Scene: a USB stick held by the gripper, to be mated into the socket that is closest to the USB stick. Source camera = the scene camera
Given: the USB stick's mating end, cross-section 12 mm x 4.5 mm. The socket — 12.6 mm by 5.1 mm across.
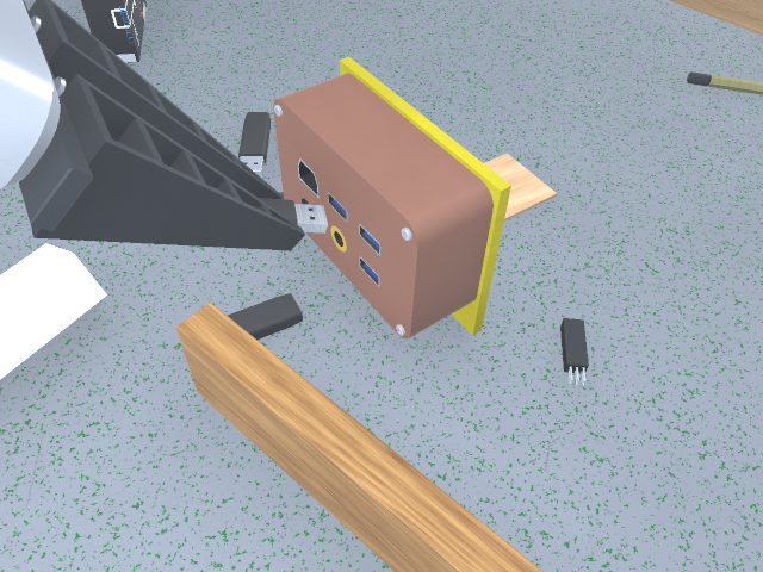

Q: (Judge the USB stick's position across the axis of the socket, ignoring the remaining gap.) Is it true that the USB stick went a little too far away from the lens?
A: Yes
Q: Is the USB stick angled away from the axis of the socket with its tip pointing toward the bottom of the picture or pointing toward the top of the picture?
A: Down
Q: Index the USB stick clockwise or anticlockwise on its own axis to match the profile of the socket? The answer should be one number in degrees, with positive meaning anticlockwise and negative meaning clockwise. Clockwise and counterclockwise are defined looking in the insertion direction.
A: 0
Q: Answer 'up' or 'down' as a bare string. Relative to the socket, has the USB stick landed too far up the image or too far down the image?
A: down
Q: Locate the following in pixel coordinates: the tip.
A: (324, 219)
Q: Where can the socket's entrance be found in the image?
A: (337, 206)
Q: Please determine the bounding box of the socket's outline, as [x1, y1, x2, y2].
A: [328, 193, 346, 220]
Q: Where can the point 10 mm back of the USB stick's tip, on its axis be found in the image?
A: (299, 217)
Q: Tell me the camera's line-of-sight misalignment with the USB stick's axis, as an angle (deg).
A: 77
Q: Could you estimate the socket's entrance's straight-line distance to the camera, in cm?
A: 27.0 cm
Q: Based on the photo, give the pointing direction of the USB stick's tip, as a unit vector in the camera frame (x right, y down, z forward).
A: [0.95, 0.03, 0.31]
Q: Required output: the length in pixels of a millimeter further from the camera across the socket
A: 1.0
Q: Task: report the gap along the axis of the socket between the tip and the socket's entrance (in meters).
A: 0.0059
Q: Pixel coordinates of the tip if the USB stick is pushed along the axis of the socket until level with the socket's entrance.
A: (337, 213)
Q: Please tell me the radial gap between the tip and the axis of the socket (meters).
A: 0.0033
